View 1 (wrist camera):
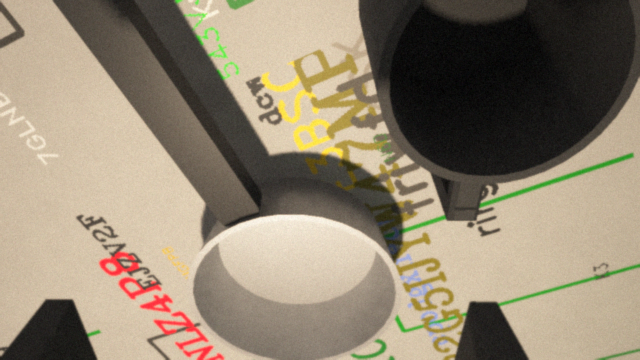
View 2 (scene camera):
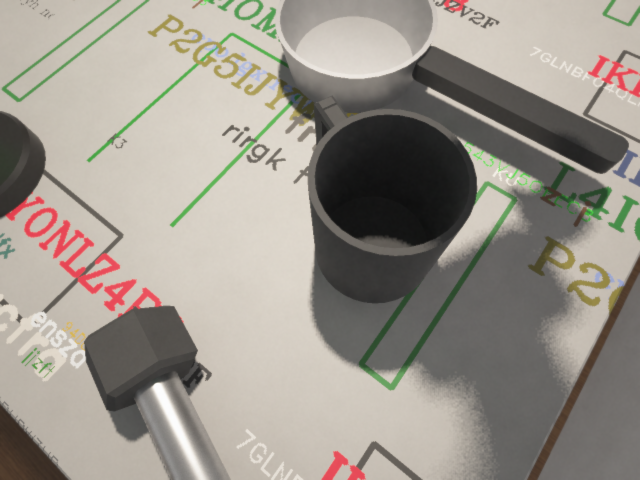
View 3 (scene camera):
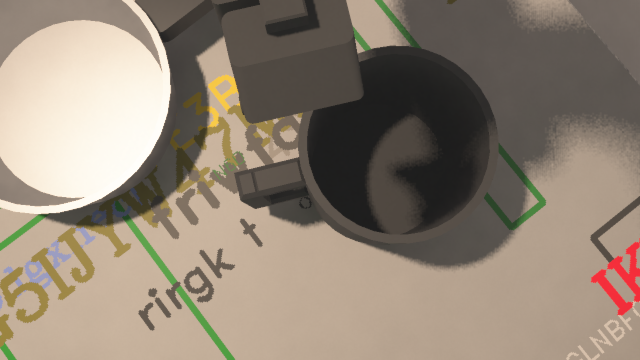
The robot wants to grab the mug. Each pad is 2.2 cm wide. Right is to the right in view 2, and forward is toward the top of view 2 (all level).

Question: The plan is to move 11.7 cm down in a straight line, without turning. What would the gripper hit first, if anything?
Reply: The mug
